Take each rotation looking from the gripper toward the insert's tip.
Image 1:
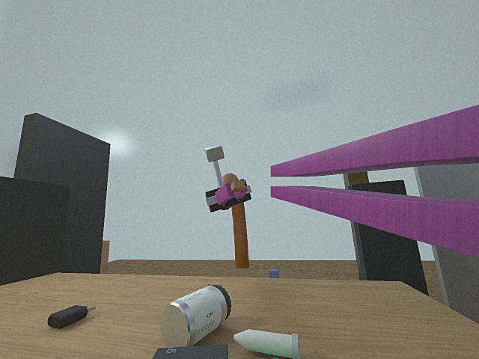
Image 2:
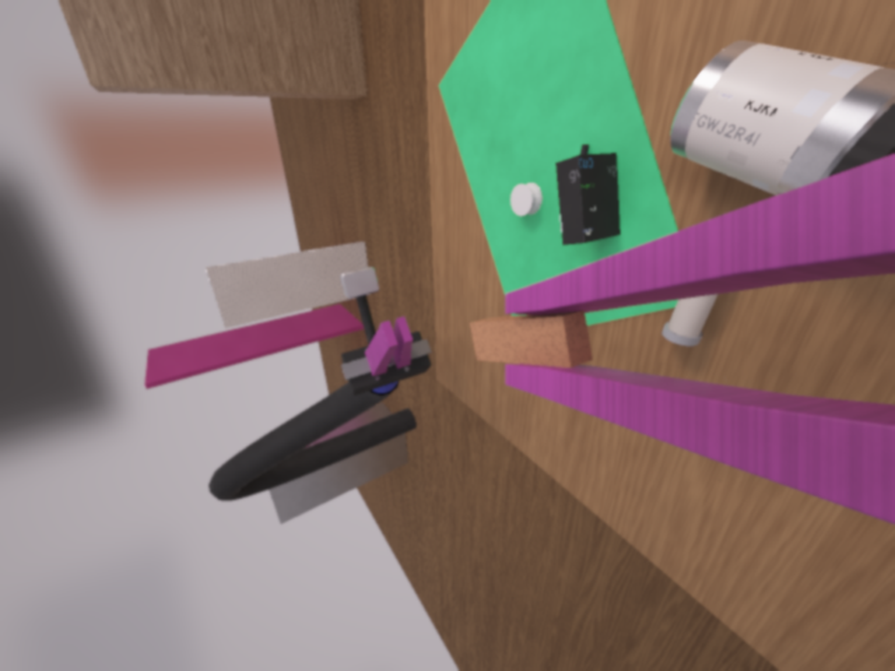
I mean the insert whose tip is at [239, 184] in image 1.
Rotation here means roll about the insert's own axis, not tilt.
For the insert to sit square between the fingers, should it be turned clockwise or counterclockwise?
clockwise

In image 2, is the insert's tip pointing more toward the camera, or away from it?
away

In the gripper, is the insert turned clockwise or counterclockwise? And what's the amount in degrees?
counterclockwise, 13°
